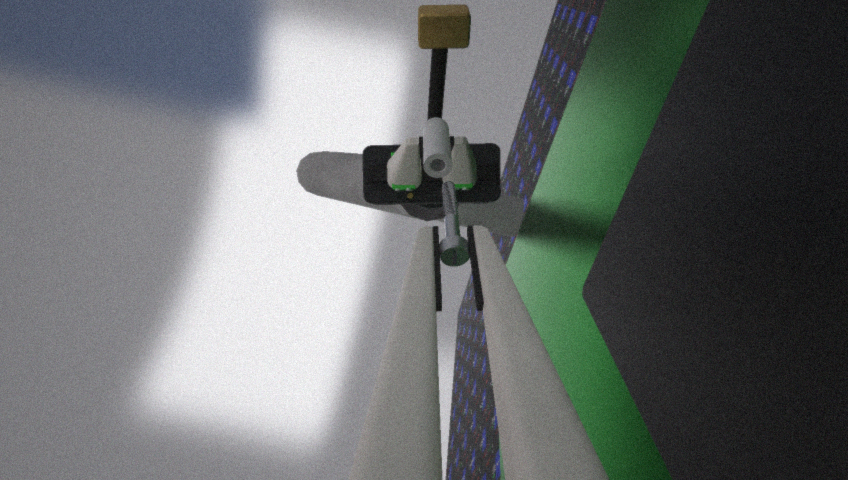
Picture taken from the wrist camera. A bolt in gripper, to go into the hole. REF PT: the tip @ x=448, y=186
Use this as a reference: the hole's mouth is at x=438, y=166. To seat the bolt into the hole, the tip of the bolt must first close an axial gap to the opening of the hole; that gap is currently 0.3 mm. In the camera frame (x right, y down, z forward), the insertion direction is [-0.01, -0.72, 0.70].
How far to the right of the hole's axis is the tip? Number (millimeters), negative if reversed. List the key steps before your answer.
Tip at x=448, y=186, hole at x=438, y=166
Gap along the axis ≈ 0.3 mm
Pushed straight in, it lands at x=448, y=185
Its miss has a component of 8.9 px to the right
Scale that way ≈ 2.29 px/mm
Offset = 8.9 / 2.29 = 3.9 mm
So: +3.9

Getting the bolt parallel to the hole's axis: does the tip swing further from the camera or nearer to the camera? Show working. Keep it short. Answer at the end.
Tip at x=448, y=186
30 mm back along its center line: x=452, y=231
If it were straight, that would be at x=452, y=233
The difference has a component of 2.1 px nearer to the camera
At about 1.81 px/mm, that's 2.1 / 1.81 = 1.2 mm
Its rear end leans asin(1.2 / 30) = 2° that way, so its tip points further from the camera
So: nearer

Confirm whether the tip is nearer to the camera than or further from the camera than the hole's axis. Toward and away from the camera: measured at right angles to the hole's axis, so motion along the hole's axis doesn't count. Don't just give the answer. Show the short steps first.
Tip at x=448, y=186, hole at x=438, y=166
Gap along the axis ≈ 0.3 mm
Pushed straight in, it lands at x=448, y=185
Its miss has a component of 20.4 px further from the camera
Scale that way ≈ 1.86 px/mm
Offset = 20.4 / 1.86 = 11.0 mm
So: further
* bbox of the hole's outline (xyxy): [430, 159, 445, 172]
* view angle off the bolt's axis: 36°
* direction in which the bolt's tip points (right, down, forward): [-0.01, -0.69, 0.72]
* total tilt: 2°
